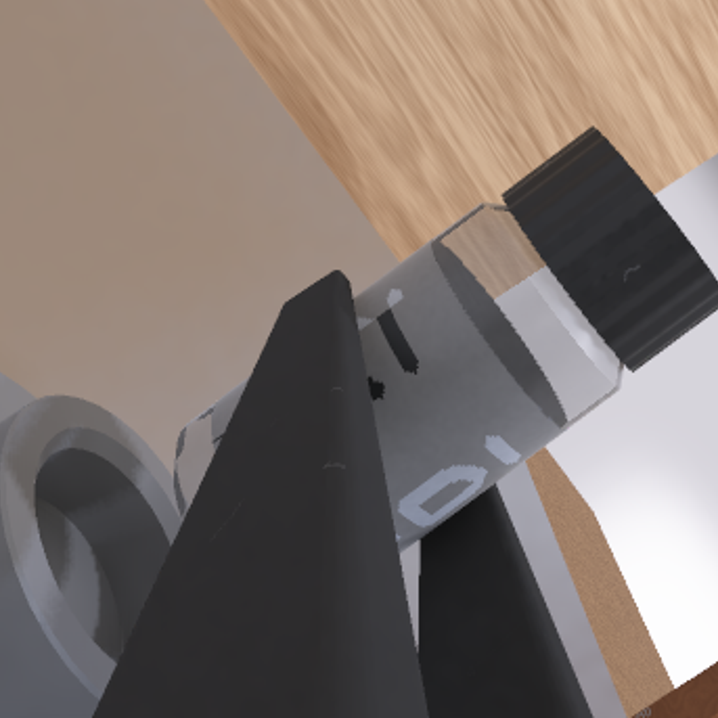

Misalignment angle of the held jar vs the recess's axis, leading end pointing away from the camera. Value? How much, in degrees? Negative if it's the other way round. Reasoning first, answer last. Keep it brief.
If it were straight, the held jar would be seen about 67° from end-on
It's seen about 65° from end-on
Its back end leans 67 - 65 = 2° towards the camera, so its leading end points away from the camera
=> 2
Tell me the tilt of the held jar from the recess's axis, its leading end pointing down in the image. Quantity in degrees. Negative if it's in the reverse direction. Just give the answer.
4
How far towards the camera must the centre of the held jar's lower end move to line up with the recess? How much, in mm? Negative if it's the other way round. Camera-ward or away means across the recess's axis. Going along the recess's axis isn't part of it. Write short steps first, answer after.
Leading end at (236, 527), recess at (125, 546)
Gap along the axis ≈ 11.6 mm
Pushed straight in, it lands at (144, 587)
Its miss has a component of 2.3 px towards the camera
Scale that way ≈ 4.95 px/mm
Offset = 2.3 / 4.95 = 0.5 mm
=> -0.5
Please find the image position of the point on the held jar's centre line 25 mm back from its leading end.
(425, 386)
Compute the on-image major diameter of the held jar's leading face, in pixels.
191
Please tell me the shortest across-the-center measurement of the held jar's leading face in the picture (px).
85
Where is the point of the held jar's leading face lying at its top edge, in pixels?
(187, 447)
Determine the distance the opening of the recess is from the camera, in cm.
12.2 cm
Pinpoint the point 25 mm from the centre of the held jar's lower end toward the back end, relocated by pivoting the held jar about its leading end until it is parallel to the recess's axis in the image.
(434, 398)
